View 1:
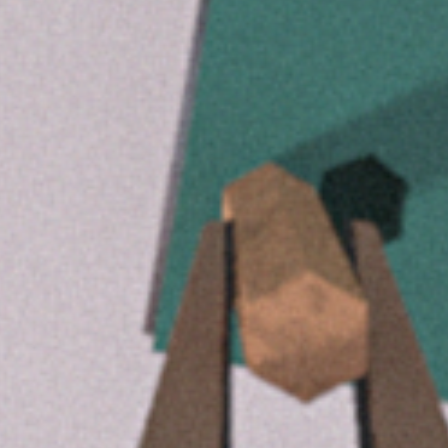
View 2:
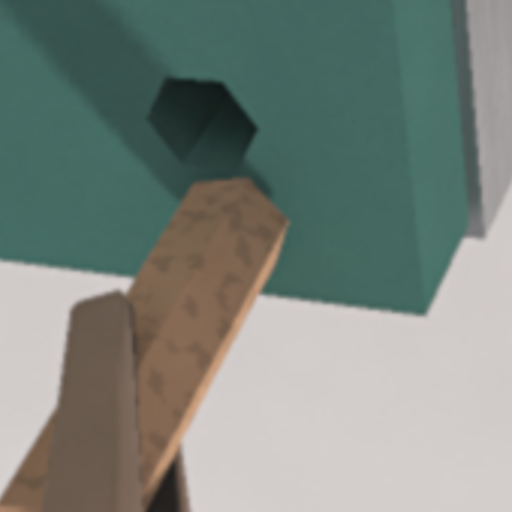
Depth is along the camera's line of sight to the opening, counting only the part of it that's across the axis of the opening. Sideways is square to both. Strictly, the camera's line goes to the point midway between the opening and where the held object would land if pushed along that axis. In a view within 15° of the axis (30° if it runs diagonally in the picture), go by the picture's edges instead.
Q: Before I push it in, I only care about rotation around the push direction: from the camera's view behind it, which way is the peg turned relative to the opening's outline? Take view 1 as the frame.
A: Counterclockwise
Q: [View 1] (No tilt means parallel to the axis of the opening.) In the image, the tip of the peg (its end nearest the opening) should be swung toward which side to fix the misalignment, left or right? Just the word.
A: right
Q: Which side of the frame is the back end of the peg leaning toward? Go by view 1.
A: Right
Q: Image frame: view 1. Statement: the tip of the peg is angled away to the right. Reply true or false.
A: false
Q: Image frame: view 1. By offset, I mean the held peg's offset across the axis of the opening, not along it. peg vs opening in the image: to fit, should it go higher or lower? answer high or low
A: high
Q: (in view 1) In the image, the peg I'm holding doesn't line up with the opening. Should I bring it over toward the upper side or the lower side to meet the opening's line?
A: upper
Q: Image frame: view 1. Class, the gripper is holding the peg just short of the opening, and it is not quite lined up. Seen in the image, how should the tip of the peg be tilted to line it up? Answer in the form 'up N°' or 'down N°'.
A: down 4.3°
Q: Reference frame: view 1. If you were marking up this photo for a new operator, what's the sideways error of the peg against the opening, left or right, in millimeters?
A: Left, 11.5 mm
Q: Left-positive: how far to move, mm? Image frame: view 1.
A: -11.5 mm
